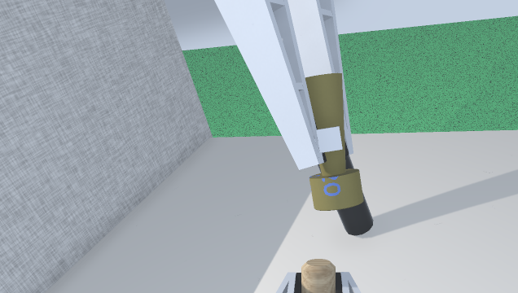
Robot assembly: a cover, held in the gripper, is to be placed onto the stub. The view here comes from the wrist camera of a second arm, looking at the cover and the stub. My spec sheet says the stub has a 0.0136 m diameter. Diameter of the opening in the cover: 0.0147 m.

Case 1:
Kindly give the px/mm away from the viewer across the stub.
0.8

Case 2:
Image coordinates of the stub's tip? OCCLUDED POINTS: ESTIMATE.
[318, 262]

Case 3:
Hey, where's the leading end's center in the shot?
[338, 204]

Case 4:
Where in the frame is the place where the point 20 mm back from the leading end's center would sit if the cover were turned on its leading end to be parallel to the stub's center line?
[339, 152]

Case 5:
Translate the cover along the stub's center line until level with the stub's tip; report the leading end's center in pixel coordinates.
[338, 264]

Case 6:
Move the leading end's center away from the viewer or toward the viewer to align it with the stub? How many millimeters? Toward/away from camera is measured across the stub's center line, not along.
2.1 mm away

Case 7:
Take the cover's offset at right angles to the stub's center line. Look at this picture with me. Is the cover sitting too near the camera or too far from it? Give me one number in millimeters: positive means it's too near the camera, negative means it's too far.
+2.1 mm

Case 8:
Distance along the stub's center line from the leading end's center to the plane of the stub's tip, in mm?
23.6 mm

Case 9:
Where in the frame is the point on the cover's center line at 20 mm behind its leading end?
[331, 153]

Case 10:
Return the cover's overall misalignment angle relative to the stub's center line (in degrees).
9
